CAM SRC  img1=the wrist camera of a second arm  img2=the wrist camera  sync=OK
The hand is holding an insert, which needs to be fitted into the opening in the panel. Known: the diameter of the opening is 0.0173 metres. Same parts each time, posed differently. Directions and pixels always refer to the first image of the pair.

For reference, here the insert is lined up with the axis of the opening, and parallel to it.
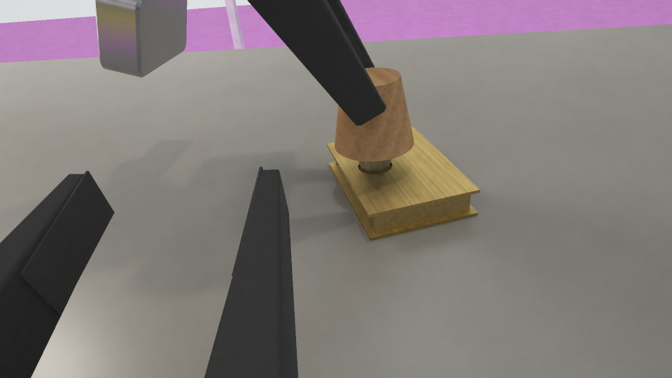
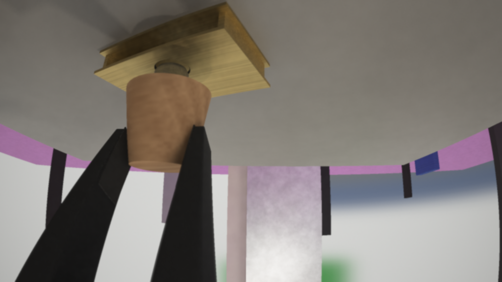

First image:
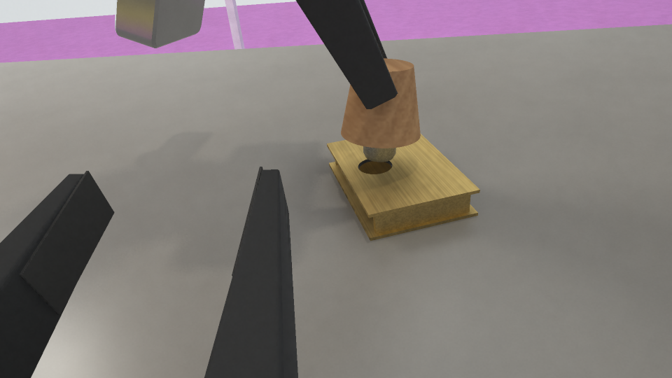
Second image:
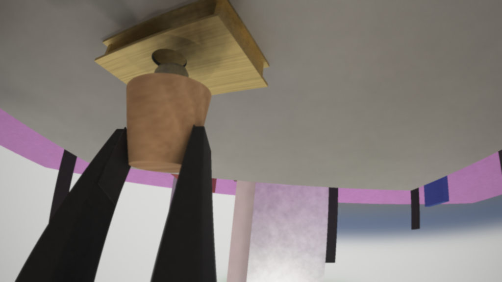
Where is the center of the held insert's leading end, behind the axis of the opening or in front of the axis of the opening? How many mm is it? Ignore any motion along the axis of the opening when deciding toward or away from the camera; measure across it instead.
2 mm behind
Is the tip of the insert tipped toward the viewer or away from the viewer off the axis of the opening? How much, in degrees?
4.1 degrees toward
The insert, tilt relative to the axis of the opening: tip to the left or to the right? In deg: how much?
5.1 degrees left
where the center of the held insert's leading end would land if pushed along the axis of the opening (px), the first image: (379, 163)
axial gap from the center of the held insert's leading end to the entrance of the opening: 4 mm
